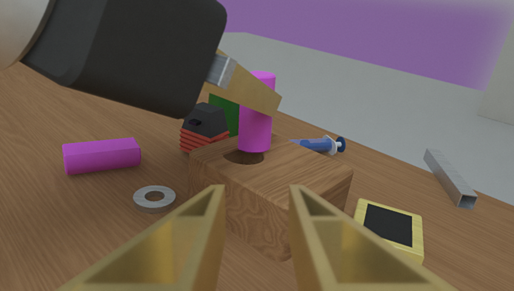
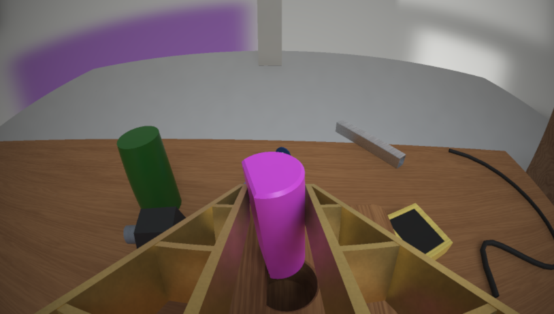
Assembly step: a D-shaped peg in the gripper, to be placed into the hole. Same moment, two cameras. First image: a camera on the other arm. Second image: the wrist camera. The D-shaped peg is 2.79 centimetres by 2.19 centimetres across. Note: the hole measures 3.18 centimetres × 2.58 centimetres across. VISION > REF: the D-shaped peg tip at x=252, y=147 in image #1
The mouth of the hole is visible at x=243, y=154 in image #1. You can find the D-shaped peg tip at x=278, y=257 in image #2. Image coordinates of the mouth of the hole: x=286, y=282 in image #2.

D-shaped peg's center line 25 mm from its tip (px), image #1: x=254, y=117
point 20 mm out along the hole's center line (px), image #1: x=246, y=130
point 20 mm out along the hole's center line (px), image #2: x=287, y=262
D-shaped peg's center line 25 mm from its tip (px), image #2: x=274, y=228
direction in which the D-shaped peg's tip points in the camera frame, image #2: [0.08, 0.83, 0.56]
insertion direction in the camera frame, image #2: [0.00, 0.83, 0.56]
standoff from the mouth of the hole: 1 mm
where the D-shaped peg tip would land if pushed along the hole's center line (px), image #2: x=278, y=258
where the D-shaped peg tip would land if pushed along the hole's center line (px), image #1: x=252, y=148
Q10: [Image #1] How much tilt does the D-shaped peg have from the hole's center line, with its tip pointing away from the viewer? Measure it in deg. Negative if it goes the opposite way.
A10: -3
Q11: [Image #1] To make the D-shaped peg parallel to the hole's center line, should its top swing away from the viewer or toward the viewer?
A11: toward
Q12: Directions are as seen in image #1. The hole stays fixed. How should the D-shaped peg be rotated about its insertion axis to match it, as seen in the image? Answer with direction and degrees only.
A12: clockwise 17 degrees
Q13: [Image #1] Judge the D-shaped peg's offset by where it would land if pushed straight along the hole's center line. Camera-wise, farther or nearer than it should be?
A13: Farther
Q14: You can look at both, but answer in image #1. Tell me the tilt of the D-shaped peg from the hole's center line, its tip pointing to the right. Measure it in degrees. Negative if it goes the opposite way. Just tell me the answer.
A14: +3
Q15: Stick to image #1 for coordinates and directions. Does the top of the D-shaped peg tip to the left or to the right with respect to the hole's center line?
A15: left
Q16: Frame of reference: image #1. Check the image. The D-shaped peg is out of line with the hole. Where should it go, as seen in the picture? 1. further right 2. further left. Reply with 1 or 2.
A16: 2
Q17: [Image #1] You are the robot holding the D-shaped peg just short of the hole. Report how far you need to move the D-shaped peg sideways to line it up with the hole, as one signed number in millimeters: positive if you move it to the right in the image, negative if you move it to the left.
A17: -7 mm
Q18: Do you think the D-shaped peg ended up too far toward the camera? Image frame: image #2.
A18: No
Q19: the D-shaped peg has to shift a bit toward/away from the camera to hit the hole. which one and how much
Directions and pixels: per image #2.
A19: toward, 15 mm
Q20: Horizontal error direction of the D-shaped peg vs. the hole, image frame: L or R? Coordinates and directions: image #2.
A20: L
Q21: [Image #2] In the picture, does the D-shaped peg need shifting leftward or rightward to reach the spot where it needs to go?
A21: It needs shifting rightward.
